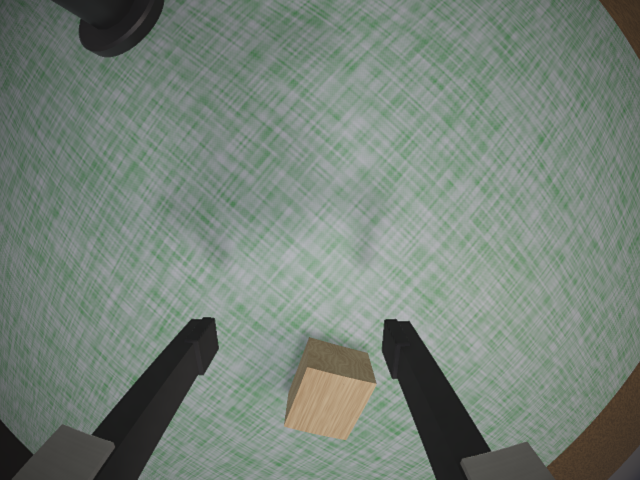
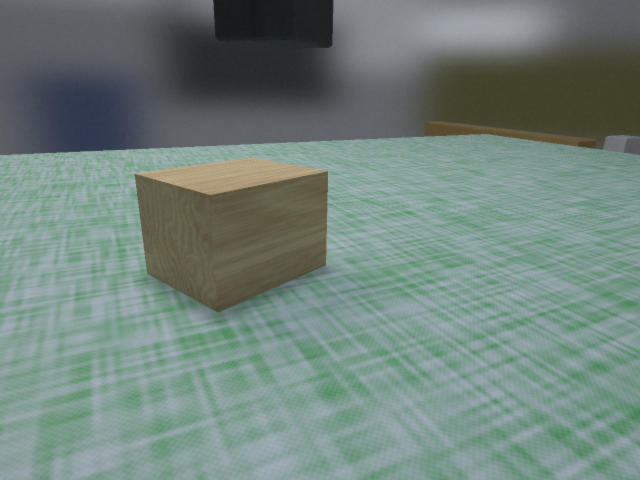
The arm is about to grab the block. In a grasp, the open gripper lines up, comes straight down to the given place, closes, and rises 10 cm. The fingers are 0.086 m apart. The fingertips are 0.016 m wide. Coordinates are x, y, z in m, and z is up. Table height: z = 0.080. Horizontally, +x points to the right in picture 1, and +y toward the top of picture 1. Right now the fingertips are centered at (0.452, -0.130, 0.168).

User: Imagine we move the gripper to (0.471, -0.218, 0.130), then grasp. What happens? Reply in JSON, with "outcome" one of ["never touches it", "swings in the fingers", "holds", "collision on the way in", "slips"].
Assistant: {"outcome": "never touches it"}

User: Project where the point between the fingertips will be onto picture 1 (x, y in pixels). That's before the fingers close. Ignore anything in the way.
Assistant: (330, 413)

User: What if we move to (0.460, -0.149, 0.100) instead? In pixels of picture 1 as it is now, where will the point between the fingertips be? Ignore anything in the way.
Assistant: (314, 315)

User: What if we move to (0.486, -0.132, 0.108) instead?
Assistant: (351, 297)

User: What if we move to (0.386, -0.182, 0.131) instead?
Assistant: (210, 371)

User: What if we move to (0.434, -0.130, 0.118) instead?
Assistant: (275, 300)

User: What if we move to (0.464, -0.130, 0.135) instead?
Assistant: (320, 310)

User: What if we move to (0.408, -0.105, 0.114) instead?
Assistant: (236, 262)

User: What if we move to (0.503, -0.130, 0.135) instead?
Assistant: (383, 310)

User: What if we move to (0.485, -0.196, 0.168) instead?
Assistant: (355, 427)
